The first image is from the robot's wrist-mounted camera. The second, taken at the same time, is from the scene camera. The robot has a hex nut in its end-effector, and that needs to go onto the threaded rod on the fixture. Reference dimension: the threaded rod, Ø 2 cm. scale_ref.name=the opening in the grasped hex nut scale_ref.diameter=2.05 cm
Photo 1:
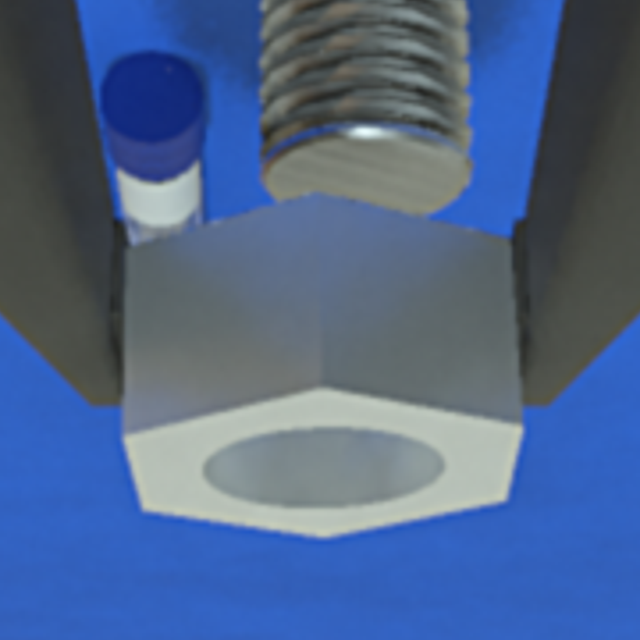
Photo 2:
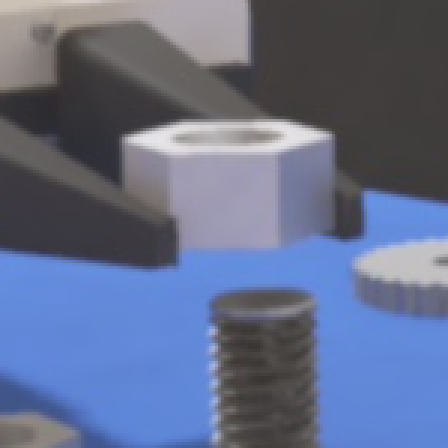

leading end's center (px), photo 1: (318, 286)
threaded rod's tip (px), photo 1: (365, 182)
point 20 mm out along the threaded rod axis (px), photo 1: (367, 388)
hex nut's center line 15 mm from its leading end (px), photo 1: (323, 447)
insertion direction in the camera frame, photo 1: [0.00, -0.93, 0.36]
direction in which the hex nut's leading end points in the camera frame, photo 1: [-0.02, -0.92, 0.39]
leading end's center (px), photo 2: (229, 232)
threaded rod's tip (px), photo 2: (262, 297)
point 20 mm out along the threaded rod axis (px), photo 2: (258, 187)
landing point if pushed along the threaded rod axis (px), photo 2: (231, 297)
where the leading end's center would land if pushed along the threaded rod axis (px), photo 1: (318, 165)
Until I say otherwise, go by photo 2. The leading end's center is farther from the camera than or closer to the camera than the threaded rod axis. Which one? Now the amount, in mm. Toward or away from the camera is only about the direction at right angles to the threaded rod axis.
farther, 1.2 mm
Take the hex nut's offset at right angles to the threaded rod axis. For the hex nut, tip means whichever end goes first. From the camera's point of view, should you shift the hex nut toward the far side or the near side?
The near side
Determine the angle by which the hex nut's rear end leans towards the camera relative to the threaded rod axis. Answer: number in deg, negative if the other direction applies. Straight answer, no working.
-2
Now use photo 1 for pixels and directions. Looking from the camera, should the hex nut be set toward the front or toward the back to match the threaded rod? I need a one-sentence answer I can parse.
It should be set toward the back.
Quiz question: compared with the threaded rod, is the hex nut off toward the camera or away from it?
Toward it
